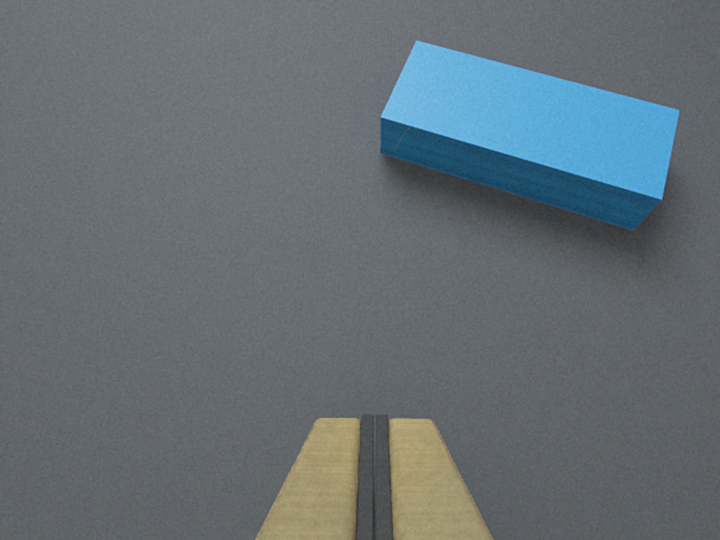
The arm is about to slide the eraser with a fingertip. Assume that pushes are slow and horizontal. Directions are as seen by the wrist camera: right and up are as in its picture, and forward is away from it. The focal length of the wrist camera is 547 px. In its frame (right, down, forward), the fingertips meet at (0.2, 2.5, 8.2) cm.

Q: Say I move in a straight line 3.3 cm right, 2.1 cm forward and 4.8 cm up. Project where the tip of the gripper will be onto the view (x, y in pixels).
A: (546, 149)

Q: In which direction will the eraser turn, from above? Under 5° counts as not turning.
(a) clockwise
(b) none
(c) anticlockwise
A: c
